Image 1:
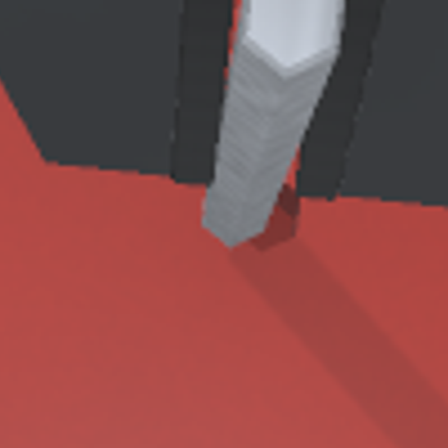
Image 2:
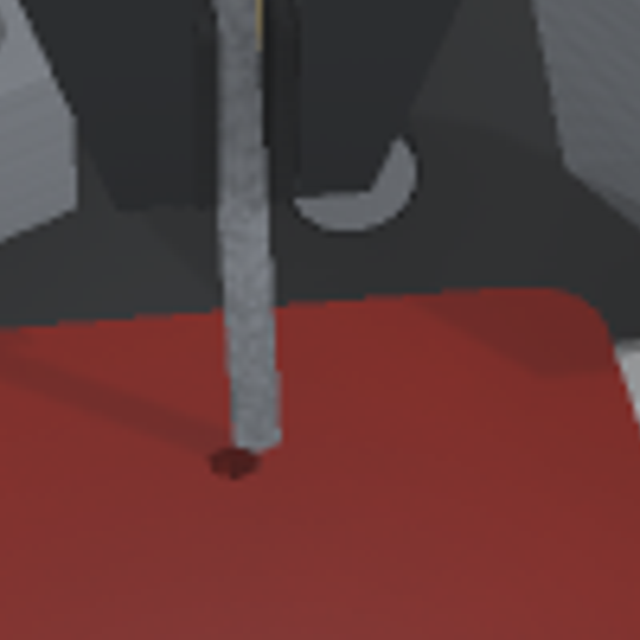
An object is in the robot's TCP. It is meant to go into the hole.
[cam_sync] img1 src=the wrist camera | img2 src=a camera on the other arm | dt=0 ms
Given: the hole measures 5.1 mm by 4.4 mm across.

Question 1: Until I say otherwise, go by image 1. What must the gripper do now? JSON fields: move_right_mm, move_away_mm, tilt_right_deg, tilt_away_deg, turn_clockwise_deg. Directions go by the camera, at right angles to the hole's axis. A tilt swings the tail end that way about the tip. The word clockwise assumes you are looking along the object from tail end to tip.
{"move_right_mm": 2.1, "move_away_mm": 0.7, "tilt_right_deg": -2, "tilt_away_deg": 7, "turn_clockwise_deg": 0}
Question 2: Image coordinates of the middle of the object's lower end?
(234, 209)
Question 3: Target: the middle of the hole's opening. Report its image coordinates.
(266, 211)
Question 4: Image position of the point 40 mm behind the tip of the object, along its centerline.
(278, 61)
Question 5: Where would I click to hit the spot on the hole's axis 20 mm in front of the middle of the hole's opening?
(289, 106)
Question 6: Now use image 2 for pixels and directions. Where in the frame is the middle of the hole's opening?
(234, 462)
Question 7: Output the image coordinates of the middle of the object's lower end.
(256, 440)
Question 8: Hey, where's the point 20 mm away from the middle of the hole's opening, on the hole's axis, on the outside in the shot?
(228, 276)
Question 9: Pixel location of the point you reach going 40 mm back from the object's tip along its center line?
(231, 24)
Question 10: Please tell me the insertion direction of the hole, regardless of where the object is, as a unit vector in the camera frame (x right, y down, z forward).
[0.01, 0.77, 0.64]
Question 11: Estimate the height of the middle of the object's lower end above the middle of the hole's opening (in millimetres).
1.8 mm
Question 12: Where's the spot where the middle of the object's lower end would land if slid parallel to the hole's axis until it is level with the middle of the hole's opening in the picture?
(257, 456)
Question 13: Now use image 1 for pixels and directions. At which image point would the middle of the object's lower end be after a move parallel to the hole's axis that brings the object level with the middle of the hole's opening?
(233, 217)
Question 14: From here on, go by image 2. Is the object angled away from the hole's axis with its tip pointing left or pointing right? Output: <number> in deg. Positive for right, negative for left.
2
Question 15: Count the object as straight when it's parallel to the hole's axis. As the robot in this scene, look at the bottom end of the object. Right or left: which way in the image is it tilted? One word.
right
